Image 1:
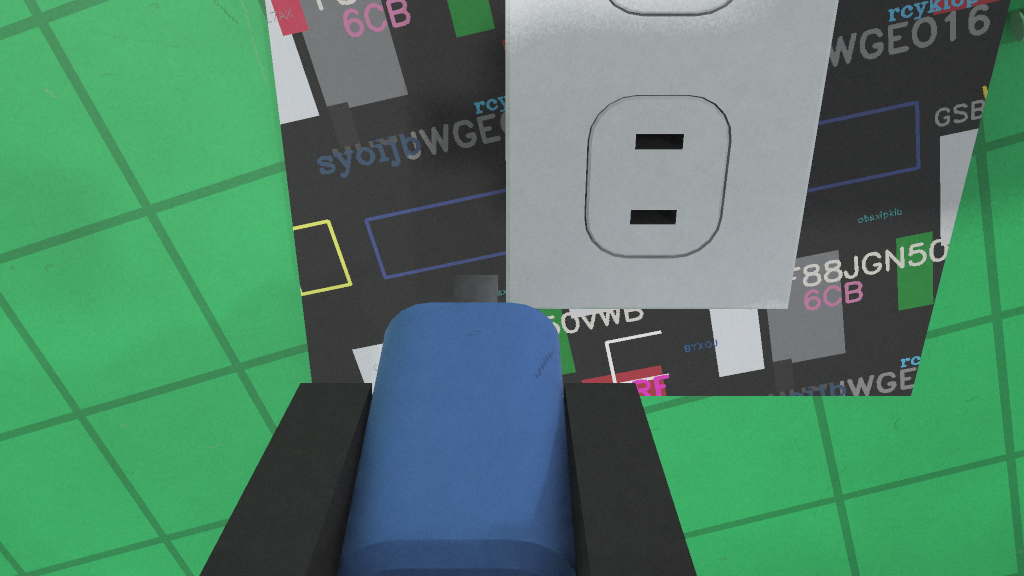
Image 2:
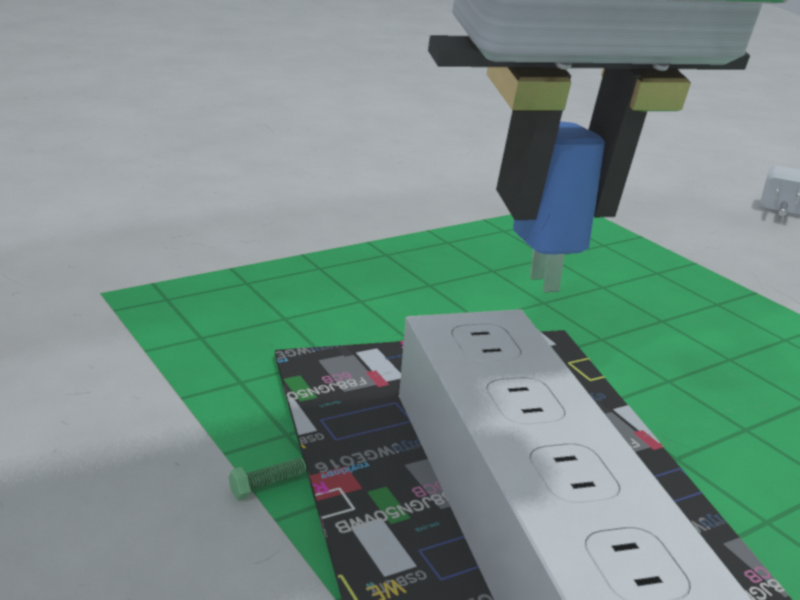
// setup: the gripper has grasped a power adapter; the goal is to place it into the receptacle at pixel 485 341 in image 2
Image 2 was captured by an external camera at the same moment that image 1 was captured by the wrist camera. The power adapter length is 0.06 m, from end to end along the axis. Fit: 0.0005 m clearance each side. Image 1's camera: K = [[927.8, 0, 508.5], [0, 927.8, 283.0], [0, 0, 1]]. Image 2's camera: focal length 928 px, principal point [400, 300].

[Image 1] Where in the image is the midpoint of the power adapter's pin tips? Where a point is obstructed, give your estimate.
[477, 313]
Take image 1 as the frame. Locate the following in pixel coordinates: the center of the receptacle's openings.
[656, 180]
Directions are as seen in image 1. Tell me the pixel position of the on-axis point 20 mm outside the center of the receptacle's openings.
[676, 235]
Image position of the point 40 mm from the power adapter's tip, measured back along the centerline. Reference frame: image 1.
[467, 506]
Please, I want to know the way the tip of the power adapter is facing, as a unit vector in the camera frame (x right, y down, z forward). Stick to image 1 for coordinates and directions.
[0.00, -0.53, 0.85]
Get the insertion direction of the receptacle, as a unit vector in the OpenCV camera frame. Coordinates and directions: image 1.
[0.00, -0.48, 0.88]
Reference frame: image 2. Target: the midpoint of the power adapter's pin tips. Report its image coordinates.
[544, 285]
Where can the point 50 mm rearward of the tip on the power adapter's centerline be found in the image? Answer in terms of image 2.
[560, 157]
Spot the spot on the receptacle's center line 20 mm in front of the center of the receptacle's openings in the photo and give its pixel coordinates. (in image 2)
[492, 293]
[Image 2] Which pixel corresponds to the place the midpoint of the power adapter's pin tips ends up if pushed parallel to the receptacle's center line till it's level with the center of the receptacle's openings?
[539, 316]
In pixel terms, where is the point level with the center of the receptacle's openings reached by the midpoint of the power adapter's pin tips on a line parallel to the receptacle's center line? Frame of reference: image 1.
[480, 271]
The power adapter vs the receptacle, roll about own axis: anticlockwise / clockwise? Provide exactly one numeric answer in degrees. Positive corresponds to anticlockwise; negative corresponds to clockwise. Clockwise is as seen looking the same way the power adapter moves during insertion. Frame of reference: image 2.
0
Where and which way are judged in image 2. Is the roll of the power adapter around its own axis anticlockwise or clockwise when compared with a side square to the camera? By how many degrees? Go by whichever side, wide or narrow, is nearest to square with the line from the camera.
anticlockwise, 26°
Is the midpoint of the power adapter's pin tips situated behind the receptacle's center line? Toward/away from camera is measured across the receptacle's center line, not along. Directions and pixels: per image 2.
yes
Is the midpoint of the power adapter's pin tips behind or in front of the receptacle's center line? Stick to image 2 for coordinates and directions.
behind
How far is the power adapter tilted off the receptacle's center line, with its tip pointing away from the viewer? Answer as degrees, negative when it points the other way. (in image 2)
-3
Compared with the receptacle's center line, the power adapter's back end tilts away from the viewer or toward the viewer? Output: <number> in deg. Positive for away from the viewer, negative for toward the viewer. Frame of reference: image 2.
+3
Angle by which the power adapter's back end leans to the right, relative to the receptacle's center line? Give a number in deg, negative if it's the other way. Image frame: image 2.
-1
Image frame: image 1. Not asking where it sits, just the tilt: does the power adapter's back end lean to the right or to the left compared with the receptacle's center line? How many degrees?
left, 1°
